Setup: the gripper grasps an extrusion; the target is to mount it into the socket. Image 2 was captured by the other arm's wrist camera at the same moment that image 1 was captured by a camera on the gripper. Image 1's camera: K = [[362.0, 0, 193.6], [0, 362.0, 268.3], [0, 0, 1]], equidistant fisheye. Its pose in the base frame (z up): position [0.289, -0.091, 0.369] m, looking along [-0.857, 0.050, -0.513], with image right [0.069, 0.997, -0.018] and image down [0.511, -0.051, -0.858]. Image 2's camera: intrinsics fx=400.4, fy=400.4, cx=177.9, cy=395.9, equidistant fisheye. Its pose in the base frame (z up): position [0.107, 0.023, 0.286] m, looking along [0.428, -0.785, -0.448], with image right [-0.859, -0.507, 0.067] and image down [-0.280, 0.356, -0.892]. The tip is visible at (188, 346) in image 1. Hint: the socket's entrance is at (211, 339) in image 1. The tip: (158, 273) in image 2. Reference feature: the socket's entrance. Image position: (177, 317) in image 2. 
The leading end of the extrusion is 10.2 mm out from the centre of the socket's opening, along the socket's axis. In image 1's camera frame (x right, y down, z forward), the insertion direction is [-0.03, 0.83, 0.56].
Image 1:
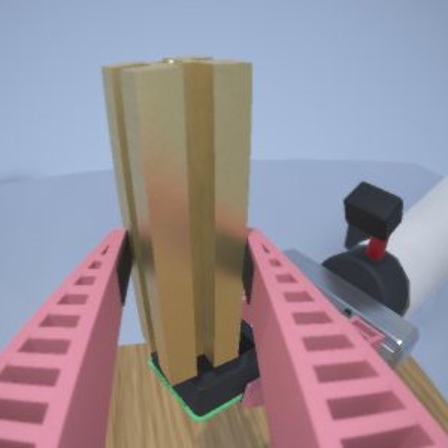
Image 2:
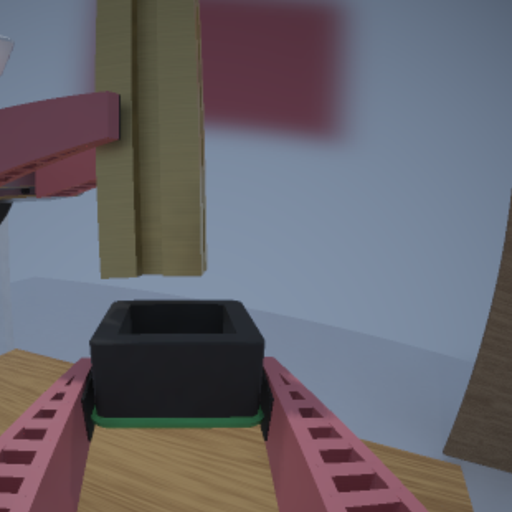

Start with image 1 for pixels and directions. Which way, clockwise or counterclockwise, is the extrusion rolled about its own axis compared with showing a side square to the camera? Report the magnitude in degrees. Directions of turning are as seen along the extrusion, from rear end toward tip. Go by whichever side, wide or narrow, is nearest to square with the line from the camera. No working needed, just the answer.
24 degrees counterclockwise

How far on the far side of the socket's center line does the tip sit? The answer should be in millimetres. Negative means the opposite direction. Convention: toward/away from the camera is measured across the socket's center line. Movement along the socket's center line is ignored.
-15.4

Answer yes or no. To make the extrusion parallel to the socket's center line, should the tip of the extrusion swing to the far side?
no

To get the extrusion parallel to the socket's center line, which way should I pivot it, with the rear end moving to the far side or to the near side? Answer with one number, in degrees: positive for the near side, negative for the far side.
-4

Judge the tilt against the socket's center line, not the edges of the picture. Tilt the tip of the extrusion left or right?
Left

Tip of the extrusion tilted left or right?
Right

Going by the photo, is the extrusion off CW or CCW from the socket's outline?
It's off 7° CW.

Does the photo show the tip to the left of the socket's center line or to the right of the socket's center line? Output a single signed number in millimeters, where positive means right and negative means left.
-9.9

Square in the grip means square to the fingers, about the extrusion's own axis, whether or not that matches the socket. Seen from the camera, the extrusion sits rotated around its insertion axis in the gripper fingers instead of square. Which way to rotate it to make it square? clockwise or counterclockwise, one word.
clockwise

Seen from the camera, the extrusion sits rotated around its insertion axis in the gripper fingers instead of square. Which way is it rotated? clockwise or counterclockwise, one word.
counterclockwise

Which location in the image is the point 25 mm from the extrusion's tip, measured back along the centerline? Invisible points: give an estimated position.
(185, 303)

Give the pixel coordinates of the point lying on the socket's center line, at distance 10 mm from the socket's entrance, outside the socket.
(212, 323)

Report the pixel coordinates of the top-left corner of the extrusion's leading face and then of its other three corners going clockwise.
(142, 335), (203, 312), (237, 356), (171, 386)

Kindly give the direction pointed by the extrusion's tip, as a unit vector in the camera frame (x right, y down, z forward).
[0.03, 0.79, 0.61]

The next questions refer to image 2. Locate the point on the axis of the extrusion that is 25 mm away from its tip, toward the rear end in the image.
(156, 197)

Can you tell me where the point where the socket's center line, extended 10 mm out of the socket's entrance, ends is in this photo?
(177, 283)

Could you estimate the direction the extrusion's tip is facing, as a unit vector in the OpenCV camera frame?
[0.02, 0.93, 0.37]

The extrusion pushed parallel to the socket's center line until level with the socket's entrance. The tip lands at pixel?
(159, 302)

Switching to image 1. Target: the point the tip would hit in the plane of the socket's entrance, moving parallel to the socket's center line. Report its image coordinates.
(188, 362)

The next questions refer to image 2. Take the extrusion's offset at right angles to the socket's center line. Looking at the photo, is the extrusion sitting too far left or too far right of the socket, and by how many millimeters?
Too far left, 5.6 mm

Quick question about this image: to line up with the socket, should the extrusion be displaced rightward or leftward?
It should be displaced rightward.

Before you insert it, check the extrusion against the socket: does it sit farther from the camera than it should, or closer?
Farther

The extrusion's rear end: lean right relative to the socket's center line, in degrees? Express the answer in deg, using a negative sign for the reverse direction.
-1
